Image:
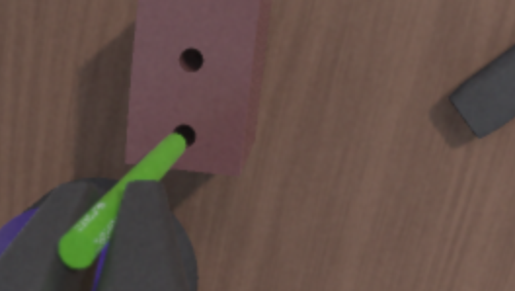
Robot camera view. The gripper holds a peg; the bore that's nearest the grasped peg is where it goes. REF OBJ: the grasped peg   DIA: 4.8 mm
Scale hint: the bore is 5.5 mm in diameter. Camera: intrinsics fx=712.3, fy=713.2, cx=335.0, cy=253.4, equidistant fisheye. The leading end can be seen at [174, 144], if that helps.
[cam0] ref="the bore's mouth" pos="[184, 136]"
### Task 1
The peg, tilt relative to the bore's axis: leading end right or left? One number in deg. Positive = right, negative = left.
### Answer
0

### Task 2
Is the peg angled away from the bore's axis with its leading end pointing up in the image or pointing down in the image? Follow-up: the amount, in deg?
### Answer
0°
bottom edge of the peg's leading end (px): [175, 156]
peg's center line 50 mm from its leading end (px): [107, 216]
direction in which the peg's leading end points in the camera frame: [-0.02, -0.35, 0.94]
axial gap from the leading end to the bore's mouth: 10.5 mm
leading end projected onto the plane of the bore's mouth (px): [183, 135]
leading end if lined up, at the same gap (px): [174, 146]
